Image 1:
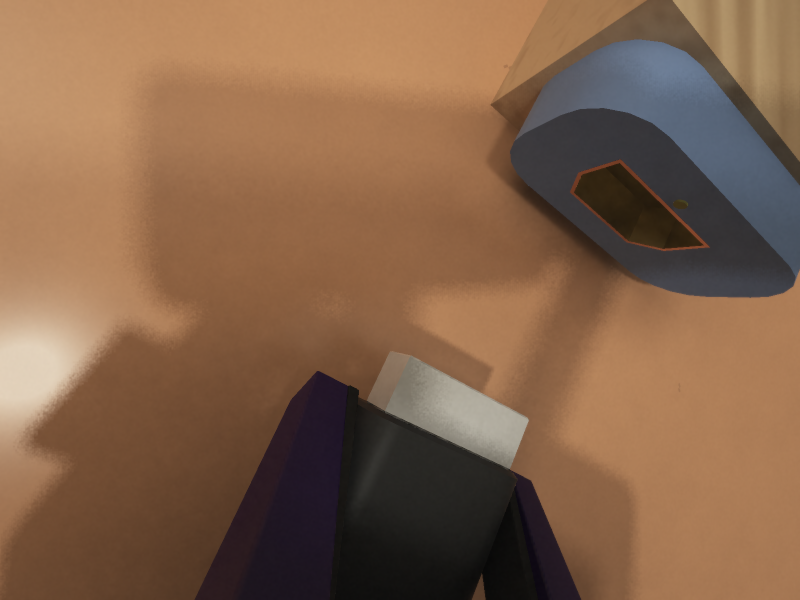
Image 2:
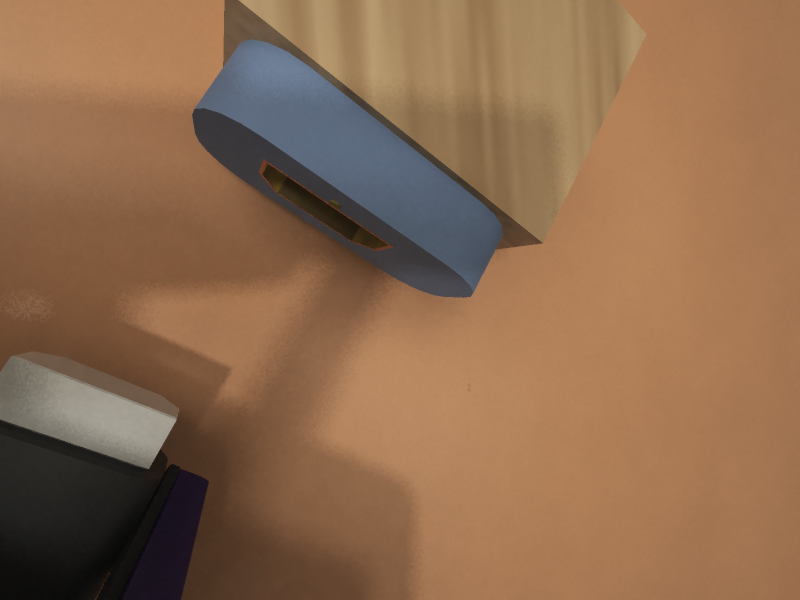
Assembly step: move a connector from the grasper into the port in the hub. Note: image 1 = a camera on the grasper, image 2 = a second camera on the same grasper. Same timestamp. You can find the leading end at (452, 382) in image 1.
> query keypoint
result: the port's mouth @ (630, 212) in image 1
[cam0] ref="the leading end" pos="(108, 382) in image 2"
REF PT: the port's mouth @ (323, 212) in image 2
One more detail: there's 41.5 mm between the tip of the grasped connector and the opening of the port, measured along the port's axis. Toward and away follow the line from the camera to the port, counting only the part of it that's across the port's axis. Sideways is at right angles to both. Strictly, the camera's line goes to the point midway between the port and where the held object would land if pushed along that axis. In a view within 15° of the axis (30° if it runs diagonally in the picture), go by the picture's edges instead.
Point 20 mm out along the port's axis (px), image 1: (585, 310)
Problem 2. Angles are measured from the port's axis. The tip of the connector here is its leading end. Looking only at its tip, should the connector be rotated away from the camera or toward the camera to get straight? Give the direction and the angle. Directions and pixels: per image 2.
Toward the camera, 3°
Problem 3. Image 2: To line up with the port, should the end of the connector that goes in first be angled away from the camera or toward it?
toward
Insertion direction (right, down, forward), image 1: [0.47, -0.87, 0.17]
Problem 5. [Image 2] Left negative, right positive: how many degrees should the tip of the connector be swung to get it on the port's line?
2°
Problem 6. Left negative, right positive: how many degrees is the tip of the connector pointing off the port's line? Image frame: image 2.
-2°
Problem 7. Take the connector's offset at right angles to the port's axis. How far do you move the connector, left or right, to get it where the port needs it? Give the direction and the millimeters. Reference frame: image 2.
14.5 mm right
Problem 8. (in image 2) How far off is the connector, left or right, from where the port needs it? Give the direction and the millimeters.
14.5 mm left
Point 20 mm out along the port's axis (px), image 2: (264, 310)
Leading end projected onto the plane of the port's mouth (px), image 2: (247, 168)
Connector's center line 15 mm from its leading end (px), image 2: (52, 473)
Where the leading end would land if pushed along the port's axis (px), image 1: (560, 168)
